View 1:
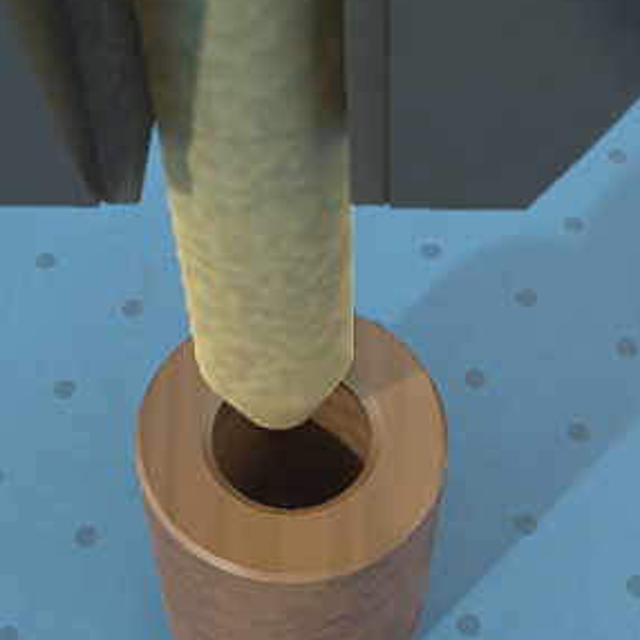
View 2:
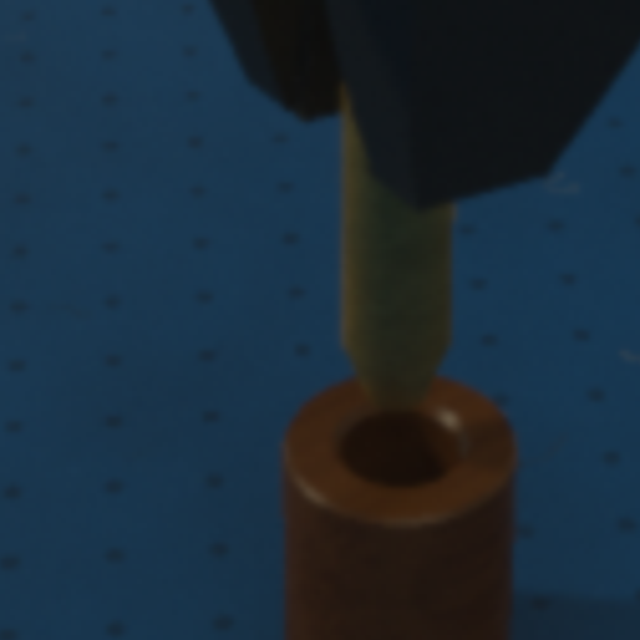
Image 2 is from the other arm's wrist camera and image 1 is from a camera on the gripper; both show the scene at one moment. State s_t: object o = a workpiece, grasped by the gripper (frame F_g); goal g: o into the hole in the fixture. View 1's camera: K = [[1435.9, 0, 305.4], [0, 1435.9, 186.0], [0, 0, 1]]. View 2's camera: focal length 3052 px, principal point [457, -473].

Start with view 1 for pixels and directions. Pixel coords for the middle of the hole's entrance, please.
[291, 430]
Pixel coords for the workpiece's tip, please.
[279, 393]
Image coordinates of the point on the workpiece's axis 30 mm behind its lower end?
[246, 34]
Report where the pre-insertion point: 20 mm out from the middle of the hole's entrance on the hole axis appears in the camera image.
[288, 239]
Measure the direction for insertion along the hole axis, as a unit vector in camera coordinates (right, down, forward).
[0.00, 0.62, 0.79]
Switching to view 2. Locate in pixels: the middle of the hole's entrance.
[400, 441]
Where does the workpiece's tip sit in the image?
[396, 394]
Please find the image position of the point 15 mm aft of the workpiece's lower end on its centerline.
[397, 239]
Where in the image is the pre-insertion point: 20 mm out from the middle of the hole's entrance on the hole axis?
[403, 241]
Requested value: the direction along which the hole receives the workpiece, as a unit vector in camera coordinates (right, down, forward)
[-0.02, 0.93, 0.38]
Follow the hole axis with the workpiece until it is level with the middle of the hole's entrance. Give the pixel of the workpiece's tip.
[395, 437]
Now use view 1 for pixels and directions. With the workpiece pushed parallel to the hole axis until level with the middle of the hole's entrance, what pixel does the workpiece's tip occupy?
[280, 429]
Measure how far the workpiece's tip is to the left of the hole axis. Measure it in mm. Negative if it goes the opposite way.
+0.7
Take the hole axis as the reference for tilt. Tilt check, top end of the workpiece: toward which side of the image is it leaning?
Left
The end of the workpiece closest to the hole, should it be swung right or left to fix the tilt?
It should be swung left.
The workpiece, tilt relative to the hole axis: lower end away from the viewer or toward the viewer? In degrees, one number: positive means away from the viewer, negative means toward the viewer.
-1
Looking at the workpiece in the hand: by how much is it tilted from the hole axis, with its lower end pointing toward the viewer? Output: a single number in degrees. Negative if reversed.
+1
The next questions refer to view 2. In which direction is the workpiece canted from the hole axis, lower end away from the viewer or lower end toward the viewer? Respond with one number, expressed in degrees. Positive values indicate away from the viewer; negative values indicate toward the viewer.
-2
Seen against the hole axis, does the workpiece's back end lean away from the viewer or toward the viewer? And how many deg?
away, 2°
